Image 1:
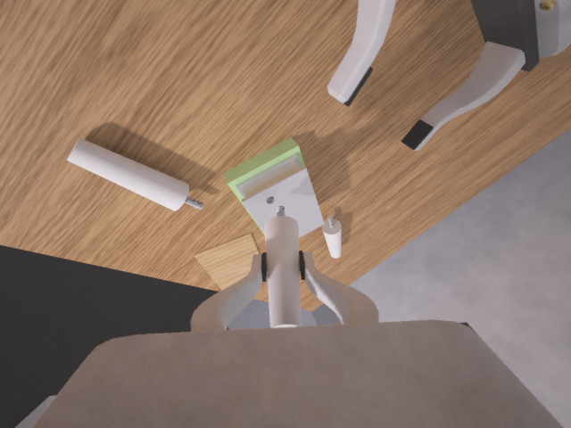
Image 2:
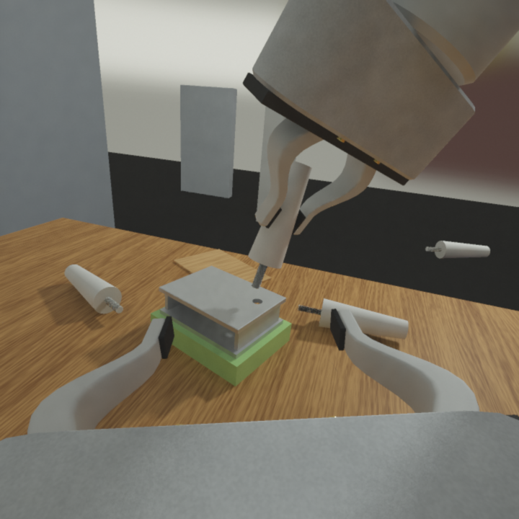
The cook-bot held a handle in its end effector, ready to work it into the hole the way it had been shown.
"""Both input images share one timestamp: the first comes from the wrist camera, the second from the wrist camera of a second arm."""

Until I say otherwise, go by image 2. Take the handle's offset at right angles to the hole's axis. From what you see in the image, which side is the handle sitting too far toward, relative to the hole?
The left
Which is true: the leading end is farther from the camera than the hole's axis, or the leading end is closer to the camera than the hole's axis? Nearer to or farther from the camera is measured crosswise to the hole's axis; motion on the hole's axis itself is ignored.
Closer
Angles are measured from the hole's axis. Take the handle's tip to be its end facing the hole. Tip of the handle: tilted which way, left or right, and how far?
14.6° to the left
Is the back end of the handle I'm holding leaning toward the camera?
No.
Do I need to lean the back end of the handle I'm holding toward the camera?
Yes.
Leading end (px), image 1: (280, 208)
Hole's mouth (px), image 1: (270, 200)
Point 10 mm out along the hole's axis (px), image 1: (275, 208)
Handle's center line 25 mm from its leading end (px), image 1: (281, 234)
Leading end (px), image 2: (255, 287)
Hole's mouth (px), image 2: (257, 301)
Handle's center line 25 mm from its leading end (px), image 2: (267, 253)
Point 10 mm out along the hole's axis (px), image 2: (258, 288)
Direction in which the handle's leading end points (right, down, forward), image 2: [-0.34, 0.92, 0.20]
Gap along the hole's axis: 12.5 mm
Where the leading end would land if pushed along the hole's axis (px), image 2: (253, 303)
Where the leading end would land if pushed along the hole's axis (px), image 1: (275, 198)
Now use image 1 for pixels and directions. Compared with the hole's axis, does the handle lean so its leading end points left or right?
Right
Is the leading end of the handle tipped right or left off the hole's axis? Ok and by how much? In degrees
17.7 degrees right
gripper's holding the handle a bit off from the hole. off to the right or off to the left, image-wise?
to the right
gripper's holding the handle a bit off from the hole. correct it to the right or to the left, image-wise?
to the left
